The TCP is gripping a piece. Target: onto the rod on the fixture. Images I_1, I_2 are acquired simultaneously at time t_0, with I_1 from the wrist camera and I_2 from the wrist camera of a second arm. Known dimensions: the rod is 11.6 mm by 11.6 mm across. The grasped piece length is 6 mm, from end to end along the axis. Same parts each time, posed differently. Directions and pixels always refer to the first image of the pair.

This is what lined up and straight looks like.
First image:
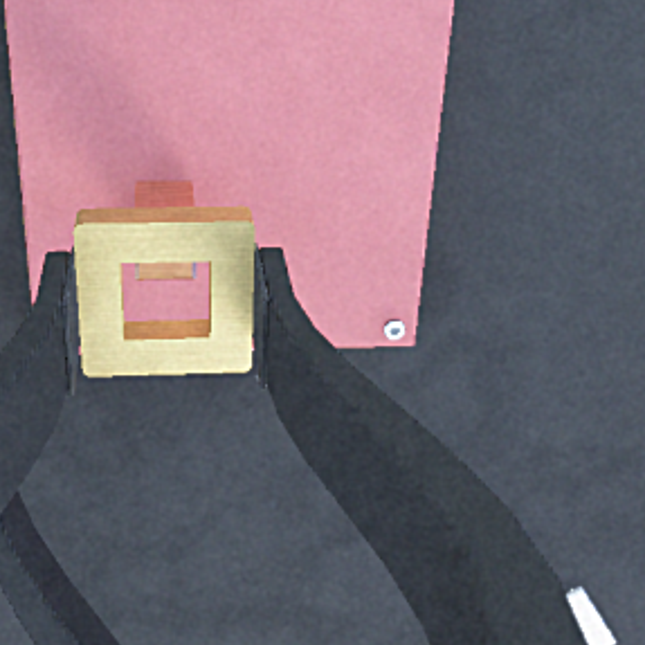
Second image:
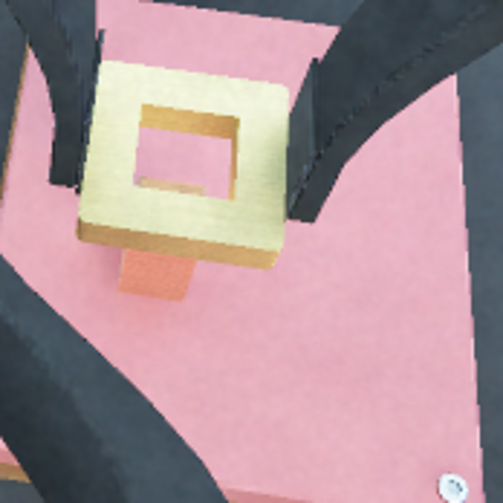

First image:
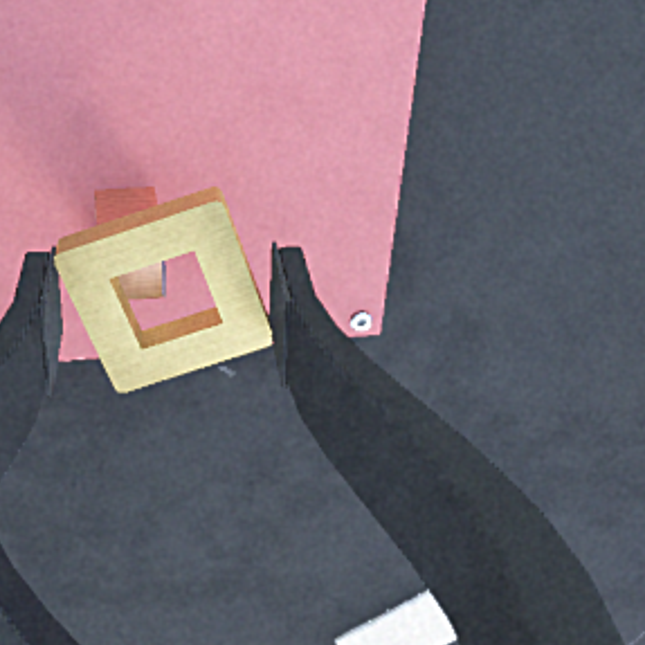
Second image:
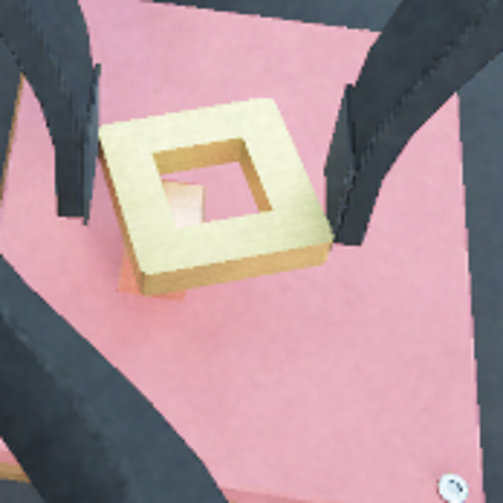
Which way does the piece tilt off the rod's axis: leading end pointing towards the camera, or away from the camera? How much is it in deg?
away, 6.6 deg

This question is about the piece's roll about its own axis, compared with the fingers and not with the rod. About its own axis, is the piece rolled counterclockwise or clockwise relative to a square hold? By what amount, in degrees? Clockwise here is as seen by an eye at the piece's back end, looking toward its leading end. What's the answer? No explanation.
counterclockwise, 19.3 deg

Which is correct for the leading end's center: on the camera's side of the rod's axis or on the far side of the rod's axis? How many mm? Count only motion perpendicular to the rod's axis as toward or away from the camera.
far side, 0.7 mm

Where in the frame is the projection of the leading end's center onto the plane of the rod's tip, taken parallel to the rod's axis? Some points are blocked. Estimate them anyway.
(165, 274)

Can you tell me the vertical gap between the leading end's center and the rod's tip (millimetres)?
2.8 mm

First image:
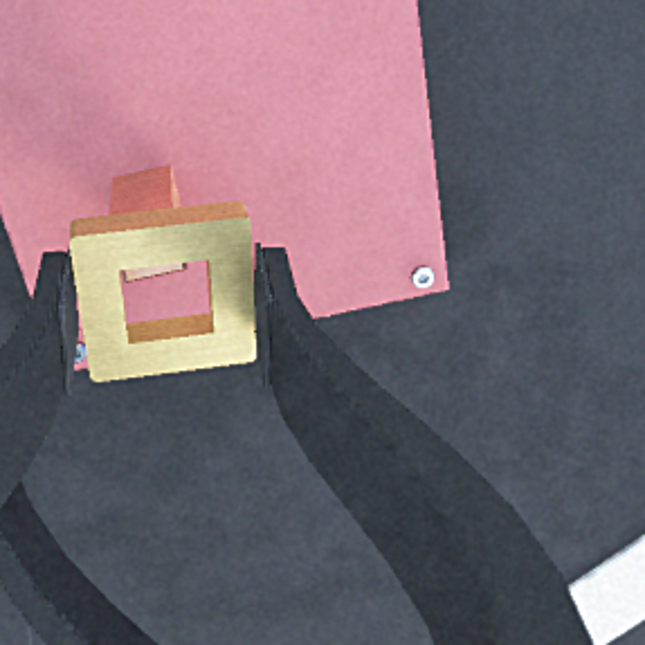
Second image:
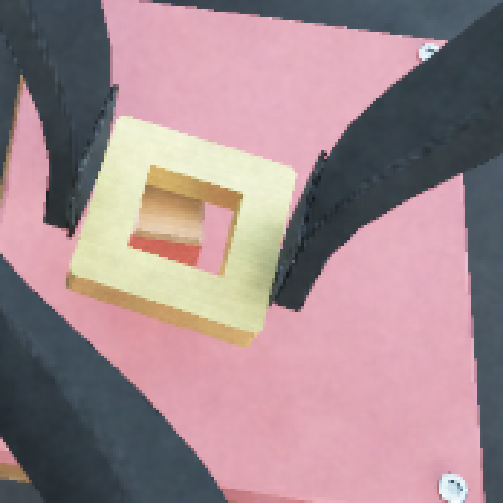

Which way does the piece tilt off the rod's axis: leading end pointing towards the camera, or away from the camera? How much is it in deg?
towards, 1.8 deg

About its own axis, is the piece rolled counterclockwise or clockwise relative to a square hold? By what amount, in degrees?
counterclockwise, 3.9 deg

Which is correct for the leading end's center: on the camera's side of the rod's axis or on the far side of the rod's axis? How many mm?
far side, 5.6 mm

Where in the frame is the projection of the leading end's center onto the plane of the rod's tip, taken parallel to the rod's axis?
(164, 278)

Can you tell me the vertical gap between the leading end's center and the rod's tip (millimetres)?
1.7 mm

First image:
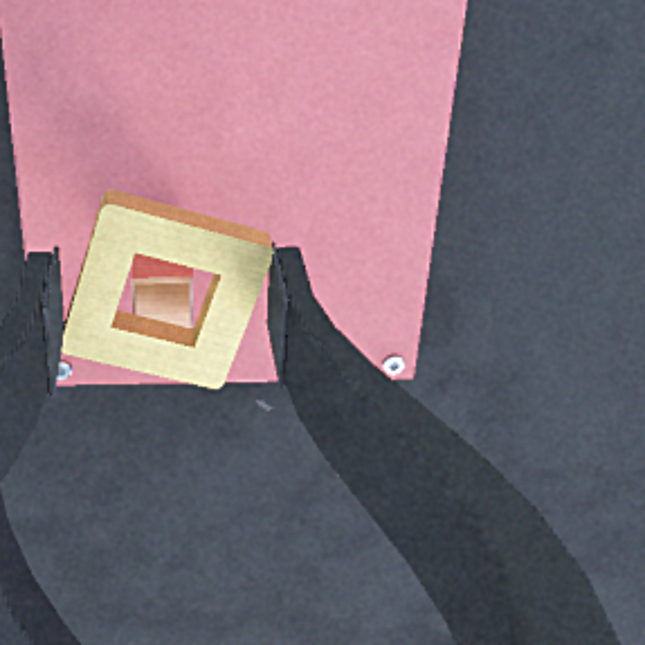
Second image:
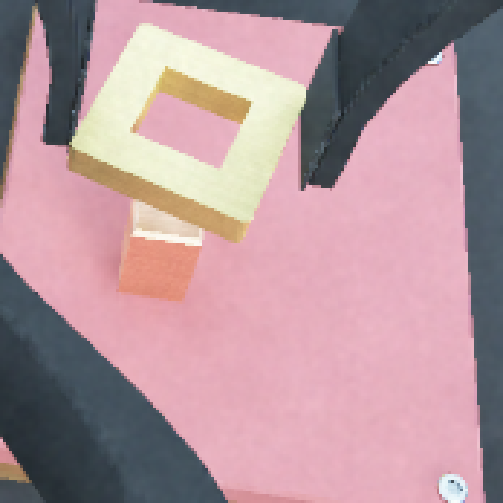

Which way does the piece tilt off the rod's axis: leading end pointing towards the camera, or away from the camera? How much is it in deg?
away, 3.7 deg

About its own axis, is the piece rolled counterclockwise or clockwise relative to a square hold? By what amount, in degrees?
clockwise, 17.8 deg

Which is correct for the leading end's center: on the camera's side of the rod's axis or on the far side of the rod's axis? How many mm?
camera's side, 9.3 mm

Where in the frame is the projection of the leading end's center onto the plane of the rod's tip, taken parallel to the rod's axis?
(165, 264)

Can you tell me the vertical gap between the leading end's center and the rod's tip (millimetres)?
6.6 mm
